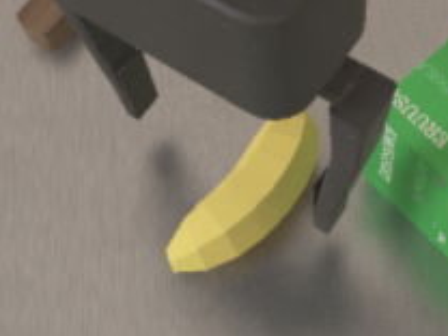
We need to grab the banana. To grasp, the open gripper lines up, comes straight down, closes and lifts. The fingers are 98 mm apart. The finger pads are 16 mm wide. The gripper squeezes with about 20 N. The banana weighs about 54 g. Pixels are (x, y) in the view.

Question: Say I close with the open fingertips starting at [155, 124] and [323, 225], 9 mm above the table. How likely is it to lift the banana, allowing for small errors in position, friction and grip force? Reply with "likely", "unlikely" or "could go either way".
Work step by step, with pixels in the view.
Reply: Way in: clear.
The fingers overlap it by 20 mm from their tips.
Width at the pads: 33 mm
Once gripped, the pads press on it about 5° from head-on.
Weight: about 54 g
Center of mass: [254, 189], 3 mm horizontally from the middle of where it's gripped
The pads can hold that.
Answer: likely
